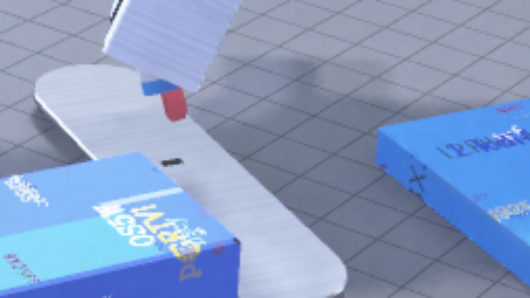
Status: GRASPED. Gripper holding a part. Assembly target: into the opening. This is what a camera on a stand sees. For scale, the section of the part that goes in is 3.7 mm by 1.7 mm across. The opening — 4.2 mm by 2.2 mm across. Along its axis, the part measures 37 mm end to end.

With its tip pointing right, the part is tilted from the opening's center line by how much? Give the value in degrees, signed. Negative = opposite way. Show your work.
Tip at (178, 120)
10 mm back along its center line: (165, 66)
If it were straight, that would be at (180, 69)
The difference has a component of 15.9 px left
At about 5.59 px/mm, that's 15.9 / 5.59 = 2.8 mm
Its top leans asin(2.8 / 10) = 16° that way, so its tip points right
So: 16

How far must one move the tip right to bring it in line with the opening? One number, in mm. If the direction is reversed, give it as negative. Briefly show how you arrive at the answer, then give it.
Tip at (178, 120), opening at (171, 162)
Gap along the axis ≈ 8.0 mm
Pushed straight in, it lands at (176, 159)
Its miss has a component of 4.6 px right
Scale that way ≈ 5.49 px/mm
Offset = 4.6 / 5.49 = 0.8 mm
So: -0.8

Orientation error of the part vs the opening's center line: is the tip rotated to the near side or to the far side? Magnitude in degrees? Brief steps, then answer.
If it were straight, the part would be seen about 64° from end-on
It's seen about 80° from end-on
Its top leans 80 - 64 = 16° to the far side, so its tip points to the near side
So: 16° to the near side

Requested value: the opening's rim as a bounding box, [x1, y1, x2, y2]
[158, 158, 184, 166]

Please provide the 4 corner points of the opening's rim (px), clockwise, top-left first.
(158, 161), (179, 158), (184, 163), (164, 166)

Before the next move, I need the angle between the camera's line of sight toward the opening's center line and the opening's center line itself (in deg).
63

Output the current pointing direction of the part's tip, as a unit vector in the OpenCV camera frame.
[0.23, 0.95, 0.22]

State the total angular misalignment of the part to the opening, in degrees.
23
